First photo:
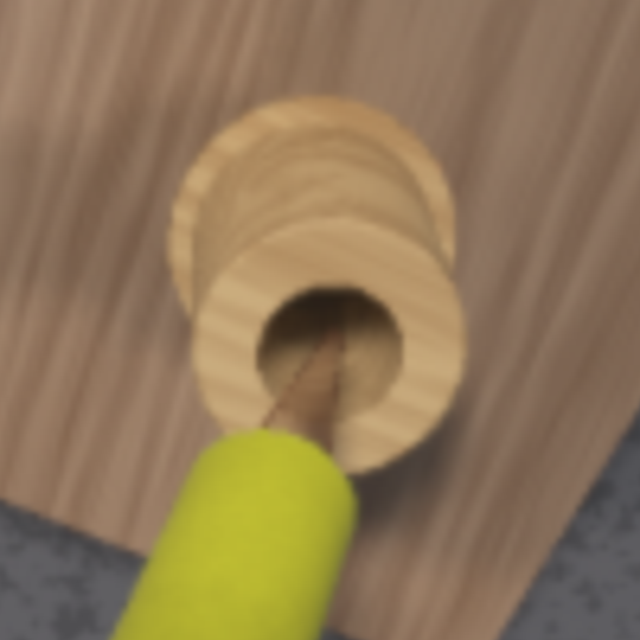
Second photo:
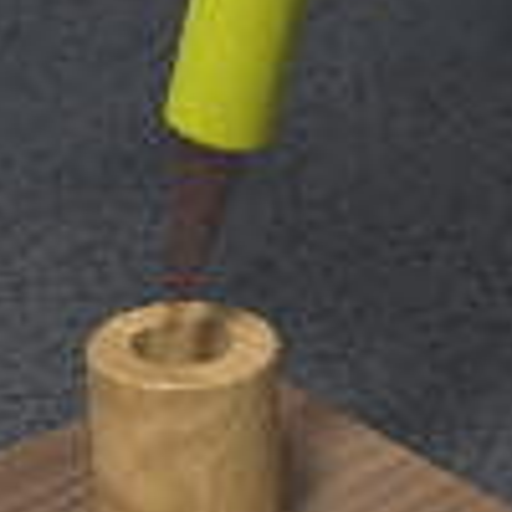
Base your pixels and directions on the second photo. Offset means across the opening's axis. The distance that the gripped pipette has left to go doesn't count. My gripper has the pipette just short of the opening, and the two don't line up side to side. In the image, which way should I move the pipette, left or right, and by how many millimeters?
Right, 1.4 mm

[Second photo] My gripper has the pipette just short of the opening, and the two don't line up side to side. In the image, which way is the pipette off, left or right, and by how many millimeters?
Left, 1.4 mm

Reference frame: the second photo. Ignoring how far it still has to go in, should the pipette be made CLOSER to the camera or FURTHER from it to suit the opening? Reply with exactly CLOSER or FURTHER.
FURTHER

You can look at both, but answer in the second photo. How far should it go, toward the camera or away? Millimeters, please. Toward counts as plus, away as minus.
-1.8 mm

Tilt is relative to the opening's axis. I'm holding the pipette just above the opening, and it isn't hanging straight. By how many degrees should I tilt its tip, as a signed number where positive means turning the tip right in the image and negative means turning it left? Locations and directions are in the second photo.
14°

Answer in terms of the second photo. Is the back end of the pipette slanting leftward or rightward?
It slants rightward.

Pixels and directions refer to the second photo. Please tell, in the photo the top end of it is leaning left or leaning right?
right

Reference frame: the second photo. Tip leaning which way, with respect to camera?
Away from the camera.

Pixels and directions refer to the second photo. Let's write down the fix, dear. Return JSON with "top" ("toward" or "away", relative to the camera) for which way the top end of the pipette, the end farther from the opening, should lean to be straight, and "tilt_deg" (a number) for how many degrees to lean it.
{"top": "away", "tilt_deg": 3}

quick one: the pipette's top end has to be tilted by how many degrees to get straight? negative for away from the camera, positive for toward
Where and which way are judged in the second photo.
-3°
